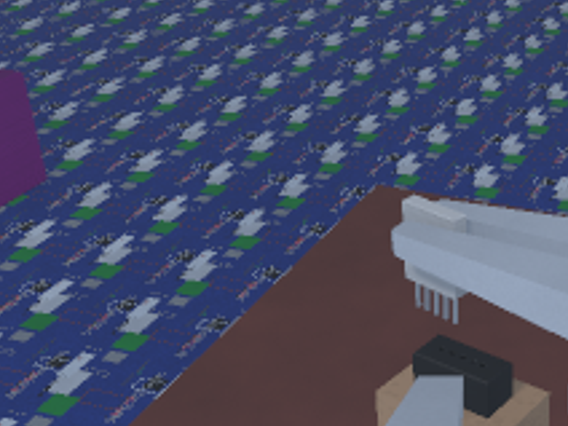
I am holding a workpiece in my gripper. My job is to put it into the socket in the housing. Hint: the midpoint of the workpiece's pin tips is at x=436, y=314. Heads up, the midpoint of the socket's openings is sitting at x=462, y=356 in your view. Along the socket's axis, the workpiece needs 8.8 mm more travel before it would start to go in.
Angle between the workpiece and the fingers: 90°
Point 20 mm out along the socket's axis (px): x=461, y=274
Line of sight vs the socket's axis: 55°
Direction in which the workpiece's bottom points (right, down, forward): [-0.01, 0.86, 0.52]
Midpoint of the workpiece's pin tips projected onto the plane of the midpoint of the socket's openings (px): x=437, y=349
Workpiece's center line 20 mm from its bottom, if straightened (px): x=434, y=228
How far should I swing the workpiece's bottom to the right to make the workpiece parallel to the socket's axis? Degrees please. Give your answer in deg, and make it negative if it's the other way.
0
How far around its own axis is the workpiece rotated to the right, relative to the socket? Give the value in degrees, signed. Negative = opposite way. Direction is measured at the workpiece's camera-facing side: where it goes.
-5
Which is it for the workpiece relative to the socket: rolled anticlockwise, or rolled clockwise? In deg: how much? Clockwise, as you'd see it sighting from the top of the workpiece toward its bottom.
Clockwise, 5°
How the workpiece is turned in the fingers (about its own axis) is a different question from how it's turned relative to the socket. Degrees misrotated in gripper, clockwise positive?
+9°
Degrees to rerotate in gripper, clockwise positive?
-9°
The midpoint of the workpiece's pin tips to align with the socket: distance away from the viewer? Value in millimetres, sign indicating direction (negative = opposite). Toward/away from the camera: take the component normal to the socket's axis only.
-3.1
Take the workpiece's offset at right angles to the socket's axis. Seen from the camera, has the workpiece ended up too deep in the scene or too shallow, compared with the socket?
Too deep
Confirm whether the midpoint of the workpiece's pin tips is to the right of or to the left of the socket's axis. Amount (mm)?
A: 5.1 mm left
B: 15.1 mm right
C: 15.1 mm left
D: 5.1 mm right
A
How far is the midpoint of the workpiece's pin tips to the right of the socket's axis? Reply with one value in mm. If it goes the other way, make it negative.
-5.1
